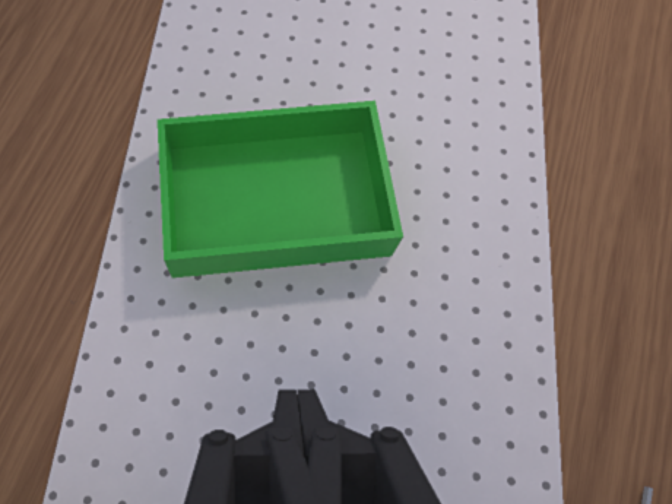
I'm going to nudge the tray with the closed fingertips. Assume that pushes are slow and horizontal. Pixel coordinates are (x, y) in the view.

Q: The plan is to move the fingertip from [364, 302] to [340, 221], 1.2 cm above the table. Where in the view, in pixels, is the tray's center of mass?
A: [274, 192]

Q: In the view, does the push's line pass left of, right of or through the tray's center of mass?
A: Right of it

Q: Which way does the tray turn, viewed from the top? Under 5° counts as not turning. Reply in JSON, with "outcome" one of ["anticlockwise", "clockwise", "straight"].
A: {"outcome": "anticlockwise"}
